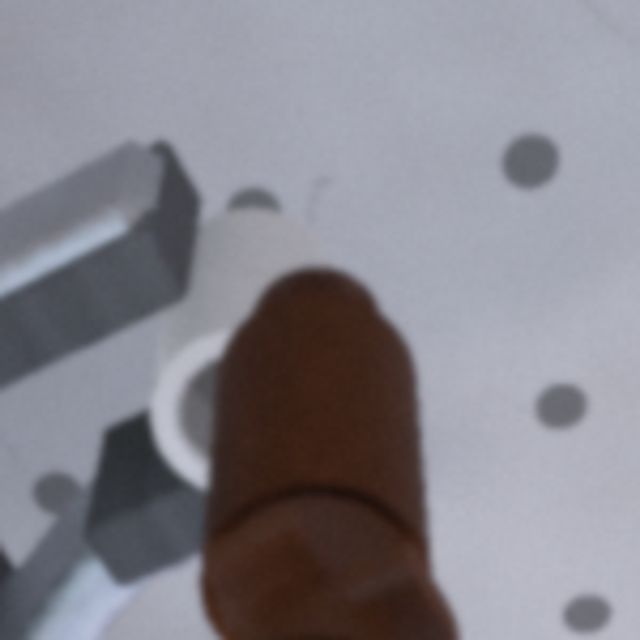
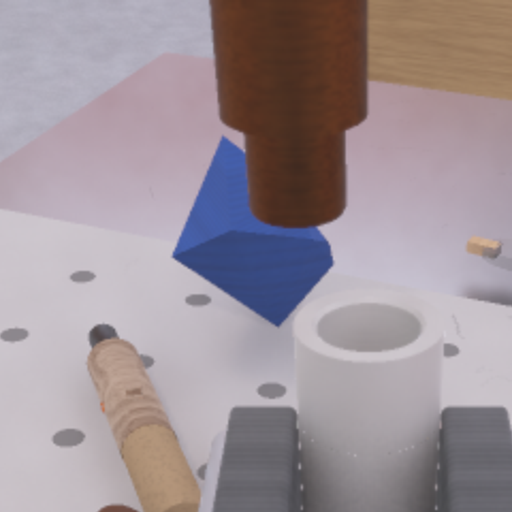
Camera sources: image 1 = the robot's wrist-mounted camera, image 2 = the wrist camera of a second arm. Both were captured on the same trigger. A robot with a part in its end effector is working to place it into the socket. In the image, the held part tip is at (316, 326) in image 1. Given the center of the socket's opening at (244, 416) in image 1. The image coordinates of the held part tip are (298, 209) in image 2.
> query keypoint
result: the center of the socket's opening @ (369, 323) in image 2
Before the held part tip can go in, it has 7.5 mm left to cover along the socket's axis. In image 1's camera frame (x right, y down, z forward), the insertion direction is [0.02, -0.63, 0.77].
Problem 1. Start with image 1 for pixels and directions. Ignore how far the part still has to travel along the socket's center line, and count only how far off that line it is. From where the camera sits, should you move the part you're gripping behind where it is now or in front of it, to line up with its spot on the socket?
Behind
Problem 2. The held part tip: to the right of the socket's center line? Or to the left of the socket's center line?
right
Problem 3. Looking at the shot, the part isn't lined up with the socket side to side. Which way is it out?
Right
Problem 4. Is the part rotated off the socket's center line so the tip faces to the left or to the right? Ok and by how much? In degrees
0°
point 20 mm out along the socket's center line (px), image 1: (237, 545)
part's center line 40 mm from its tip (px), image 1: (315, 622)
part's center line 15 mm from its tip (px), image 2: (291, 55)
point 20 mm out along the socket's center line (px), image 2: (369, 118)
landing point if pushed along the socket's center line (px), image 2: (301, 276)
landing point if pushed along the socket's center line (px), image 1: (316, 284)
